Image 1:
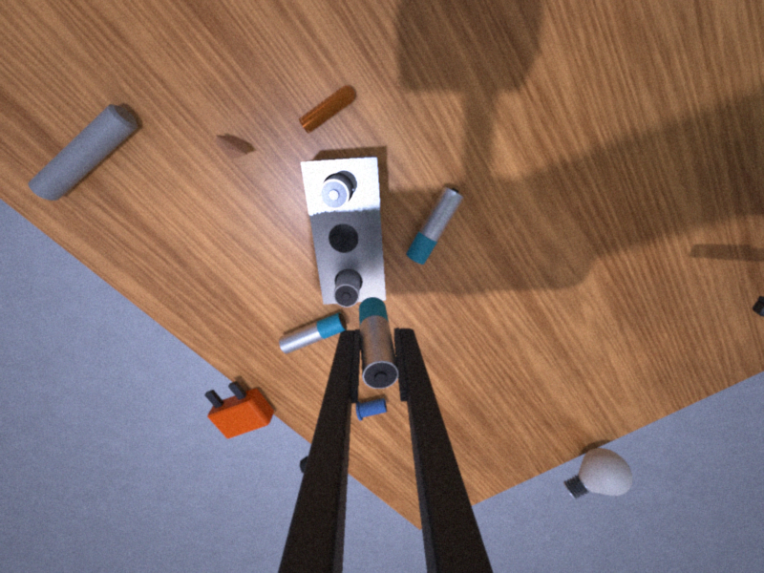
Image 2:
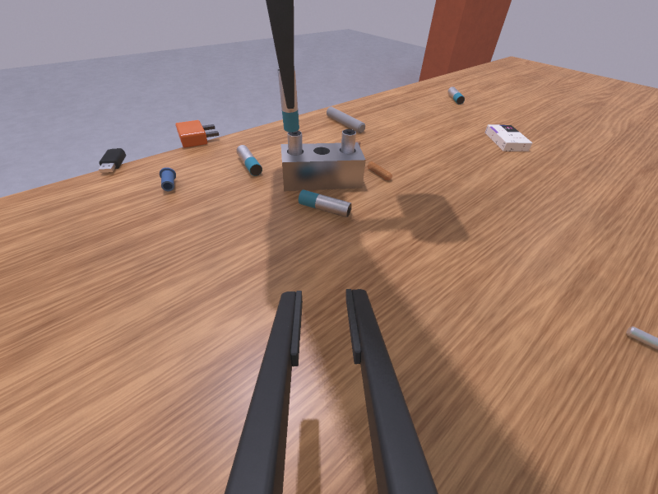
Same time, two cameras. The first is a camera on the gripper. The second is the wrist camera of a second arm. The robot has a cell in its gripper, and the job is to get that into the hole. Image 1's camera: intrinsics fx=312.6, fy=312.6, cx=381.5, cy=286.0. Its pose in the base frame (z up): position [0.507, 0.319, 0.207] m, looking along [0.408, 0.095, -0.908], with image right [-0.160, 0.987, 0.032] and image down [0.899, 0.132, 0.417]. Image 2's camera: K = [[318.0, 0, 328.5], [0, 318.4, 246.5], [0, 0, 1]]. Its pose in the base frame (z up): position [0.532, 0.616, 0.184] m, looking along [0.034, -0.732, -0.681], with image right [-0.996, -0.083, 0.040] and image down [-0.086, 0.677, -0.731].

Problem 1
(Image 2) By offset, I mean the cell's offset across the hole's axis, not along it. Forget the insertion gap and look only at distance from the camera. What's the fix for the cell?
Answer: Move it away from the camera.
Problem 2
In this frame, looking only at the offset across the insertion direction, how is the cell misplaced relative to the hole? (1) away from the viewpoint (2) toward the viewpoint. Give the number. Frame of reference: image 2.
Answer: 2
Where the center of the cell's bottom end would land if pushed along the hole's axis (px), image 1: [372, 285]
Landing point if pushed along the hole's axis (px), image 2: [292, 158]
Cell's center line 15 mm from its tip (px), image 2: [290, 112]
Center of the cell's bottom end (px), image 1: [372, 308]
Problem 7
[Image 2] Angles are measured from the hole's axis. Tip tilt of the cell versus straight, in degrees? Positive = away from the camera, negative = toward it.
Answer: +4°
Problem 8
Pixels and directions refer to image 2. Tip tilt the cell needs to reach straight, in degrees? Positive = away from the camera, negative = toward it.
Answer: -4°
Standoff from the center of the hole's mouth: 29 mm
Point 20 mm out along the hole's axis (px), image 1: [340, 249]
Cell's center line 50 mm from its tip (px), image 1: [380, 375]
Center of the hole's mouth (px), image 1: [343, 238]
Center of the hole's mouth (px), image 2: [321, 150]
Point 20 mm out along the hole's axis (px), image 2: [322, 131]
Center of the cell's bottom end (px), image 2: [291, 128]
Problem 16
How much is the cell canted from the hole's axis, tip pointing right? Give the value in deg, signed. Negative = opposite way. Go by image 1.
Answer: -4
